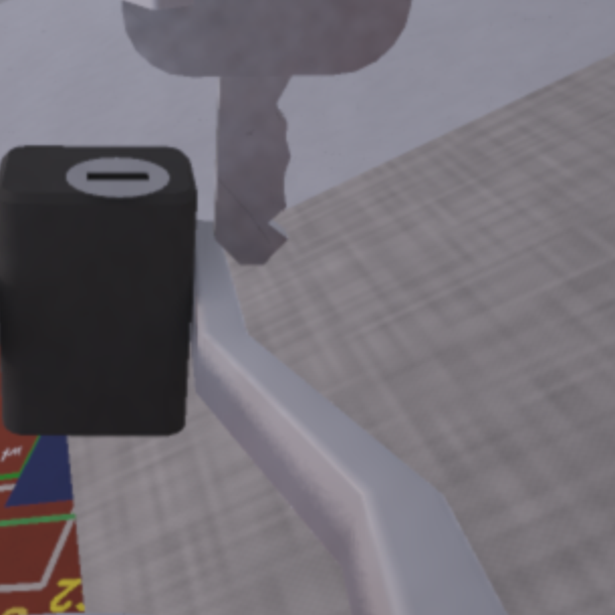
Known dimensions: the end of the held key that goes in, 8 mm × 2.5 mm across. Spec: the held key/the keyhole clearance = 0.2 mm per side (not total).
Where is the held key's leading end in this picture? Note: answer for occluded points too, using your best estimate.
[250, 259]

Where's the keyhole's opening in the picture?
[117, 176]

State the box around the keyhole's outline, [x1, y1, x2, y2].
[86, 172, 149, 181]

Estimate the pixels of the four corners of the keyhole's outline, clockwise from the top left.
[86, 172], [148, 172], [149, 181], [86, 180]

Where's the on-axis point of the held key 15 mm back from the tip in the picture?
[257, 126]

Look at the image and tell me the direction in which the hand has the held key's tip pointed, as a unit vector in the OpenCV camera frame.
[0.02, 0.91, 0.42]

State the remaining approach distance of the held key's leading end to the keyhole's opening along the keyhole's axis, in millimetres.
2.9 mm

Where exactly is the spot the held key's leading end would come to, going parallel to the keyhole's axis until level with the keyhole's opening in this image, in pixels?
[248, 283]

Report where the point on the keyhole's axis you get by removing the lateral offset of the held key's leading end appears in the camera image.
[118, 156]

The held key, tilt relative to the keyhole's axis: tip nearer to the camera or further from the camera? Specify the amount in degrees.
0°

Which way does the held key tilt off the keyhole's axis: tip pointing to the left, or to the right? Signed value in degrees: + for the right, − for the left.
+2

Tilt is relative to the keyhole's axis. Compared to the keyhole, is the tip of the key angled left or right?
Right.

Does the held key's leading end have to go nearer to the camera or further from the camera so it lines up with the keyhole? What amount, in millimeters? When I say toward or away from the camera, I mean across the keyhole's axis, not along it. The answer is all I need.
28.9 mm further
